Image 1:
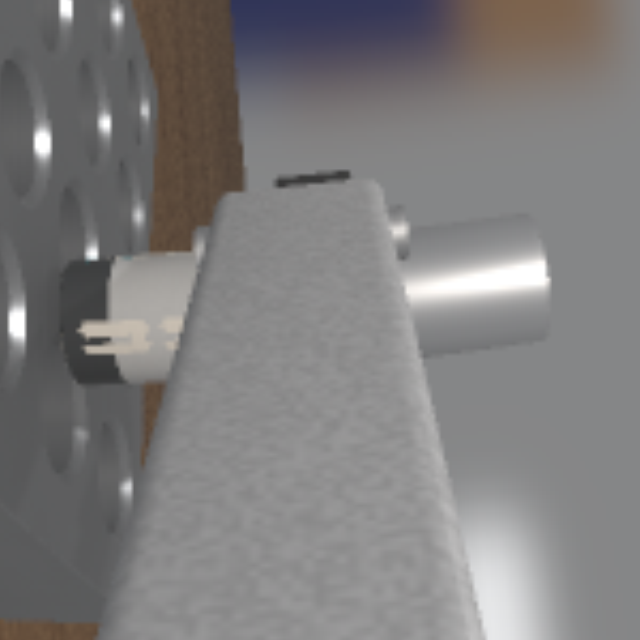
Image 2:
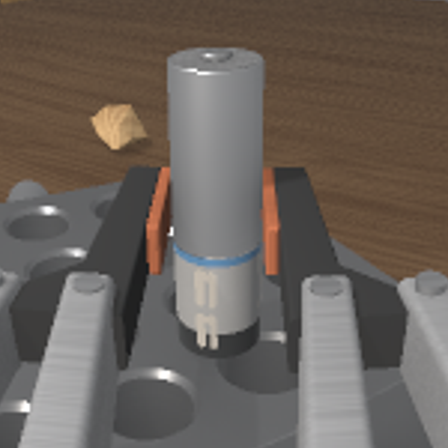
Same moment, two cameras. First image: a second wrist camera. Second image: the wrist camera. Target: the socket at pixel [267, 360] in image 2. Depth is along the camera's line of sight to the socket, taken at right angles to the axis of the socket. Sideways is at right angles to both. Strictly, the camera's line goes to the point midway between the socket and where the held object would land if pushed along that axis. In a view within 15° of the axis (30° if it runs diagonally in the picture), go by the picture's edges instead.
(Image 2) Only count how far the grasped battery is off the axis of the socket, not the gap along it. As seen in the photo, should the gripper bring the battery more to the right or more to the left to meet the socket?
It should bring it more to the right.
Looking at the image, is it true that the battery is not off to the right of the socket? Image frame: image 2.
Yes
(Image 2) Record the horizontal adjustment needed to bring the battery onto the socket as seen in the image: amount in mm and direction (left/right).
11 mm right
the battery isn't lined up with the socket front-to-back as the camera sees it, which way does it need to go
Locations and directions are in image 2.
forward, toward the camera
